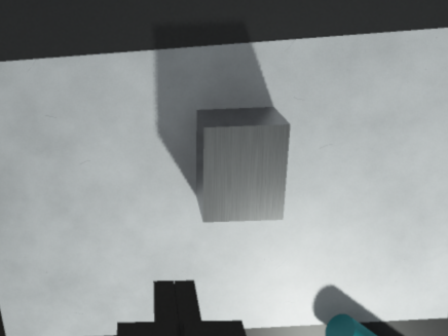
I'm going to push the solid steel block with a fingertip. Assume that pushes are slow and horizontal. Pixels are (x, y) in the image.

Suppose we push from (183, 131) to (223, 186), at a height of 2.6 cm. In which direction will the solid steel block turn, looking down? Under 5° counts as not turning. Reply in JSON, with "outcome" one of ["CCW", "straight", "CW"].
{"outcome": "CCW"}
